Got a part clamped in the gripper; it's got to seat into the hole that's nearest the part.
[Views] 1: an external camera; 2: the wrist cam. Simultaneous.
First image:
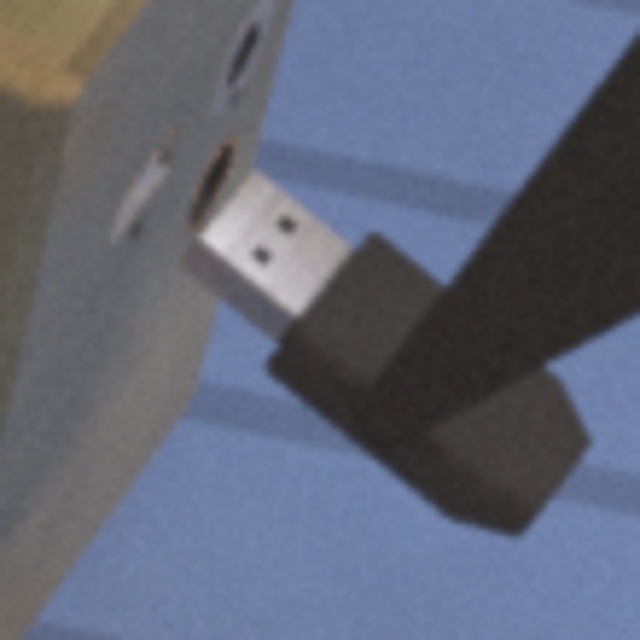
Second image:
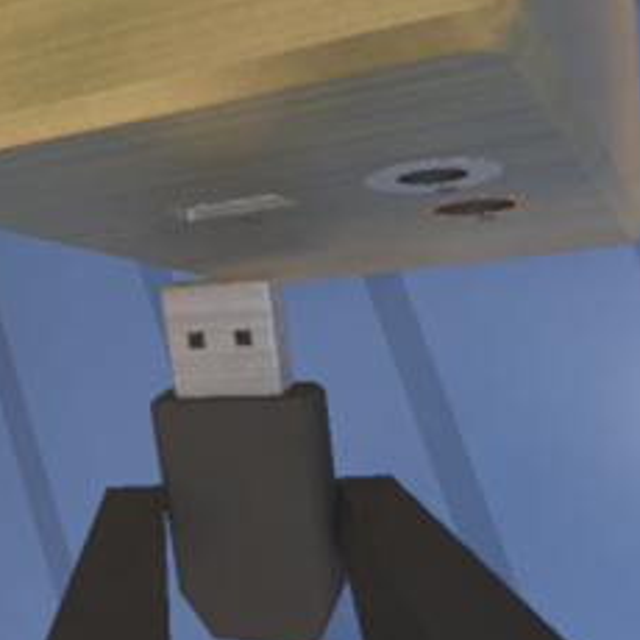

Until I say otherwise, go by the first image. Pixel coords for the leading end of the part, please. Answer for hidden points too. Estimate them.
[215, 216]

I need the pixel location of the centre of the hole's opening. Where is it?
[144, 186]

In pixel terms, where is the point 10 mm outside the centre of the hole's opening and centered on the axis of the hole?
[239, 230]

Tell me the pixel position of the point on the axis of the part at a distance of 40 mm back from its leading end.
[551, 486]

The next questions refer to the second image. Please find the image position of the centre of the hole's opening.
[230, 207]

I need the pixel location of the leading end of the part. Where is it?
[220, 280]

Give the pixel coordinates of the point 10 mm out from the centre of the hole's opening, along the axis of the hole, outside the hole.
[234, 303]

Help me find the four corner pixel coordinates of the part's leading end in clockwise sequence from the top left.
[159, 288], [177, 280], [281, 272], [267, 280]

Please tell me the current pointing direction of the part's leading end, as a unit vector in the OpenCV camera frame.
[-0.14, -0.96, -0.25]

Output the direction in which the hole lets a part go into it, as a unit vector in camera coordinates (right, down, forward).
[-0.04, -1.00, 0.03]

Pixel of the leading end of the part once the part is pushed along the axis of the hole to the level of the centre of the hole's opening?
[217, 207]

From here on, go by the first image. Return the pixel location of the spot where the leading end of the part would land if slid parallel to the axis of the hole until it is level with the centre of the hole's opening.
[142, 182]

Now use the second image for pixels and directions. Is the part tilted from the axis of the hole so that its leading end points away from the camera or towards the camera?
Towards

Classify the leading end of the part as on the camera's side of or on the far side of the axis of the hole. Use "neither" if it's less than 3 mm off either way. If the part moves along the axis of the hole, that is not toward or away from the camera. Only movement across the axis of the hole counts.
neither

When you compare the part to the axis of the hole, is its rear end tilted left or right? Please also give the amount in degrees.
Right, 5 degrees

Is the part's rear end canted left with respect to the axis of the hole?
No

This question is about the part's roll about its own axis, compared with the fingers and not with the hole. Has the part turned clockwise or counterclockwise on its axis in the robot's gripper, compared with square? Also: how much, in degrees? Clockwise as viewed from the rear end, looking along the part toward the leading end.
Counterclockwise, 26 degrees

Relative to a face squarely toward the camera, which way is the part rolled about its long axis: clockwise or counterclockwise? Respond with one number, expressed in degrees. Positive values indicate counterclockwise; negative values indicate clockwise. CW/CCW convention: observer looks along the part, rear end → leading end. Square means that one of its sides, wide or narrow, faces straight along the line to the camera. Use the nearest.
23

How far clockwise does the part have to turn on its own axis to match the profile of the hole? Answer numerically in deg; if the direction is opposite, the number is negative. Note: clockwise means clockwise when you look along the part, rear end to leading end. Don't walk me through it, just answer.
-3
